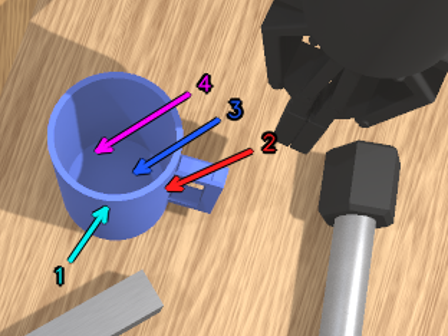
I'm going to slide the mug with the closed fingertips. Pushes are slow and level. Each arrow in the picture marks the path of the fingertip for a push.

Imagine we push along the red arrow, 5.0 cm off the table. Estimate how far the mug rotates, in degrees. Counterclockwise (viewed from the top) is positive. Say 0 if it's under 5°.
-31
